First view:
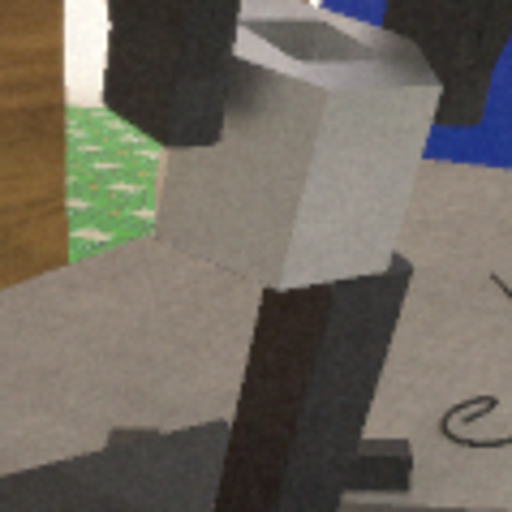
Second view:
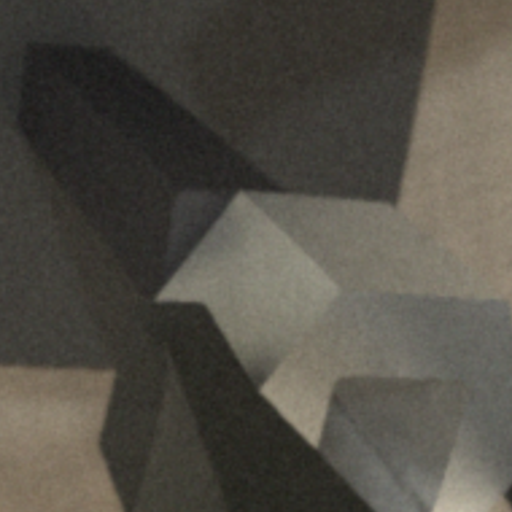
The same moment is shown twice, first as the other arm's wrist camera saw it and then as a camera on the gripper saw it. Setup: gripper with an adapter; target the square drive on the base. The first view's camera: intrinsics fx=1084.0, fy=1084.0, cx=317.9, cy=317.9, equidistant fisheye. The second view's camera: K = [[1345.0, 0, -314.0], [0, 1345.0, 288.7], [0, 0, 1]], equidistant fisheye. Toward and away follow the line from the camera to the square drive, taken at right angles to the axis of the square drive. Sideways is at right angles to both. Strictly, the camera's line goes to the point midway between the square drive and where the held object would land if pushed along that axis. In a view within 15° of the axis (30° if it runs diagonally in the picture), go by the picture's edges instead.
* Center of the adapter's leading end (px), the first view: (266, 224)
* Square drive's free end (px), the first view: (345, 248)
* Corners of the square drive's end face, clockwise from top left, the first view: (273, 229), (354, 217), (417, 268), (336, 284)
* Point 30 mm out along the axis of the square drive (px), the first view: (409, 13)
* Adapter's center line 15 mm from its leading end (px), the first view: (294, 109)
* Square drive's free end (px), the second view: (228, 259)
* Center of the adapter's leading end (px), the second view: (286, 330)
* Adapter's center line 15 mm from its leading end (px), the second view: (346, 402)
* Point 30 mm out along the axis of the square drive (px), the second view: (360, 405)
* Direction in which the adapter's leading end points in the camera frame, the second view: [0.04, -0.38, 0.92]
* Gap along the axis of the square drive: 0.7 mm
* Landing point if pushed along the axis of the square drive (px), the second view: (283, 327)
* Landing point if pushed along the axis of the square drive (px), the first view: (265, 229)
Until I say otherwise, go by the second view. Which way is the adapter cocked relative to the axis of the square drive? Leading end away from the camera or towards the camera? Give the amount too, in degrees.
Away, 0.4°
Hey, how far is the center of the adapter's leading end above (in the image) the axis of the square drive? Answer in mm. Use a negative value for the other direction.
-0.5
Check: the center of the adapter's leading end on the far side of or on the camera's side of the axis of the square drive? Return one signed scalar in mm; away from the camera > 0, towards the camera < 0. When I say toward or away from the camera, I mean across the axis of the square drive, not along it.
9.9
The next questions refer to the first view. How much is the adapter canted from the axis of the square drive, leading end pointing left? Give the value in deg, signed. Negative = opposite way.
0.4
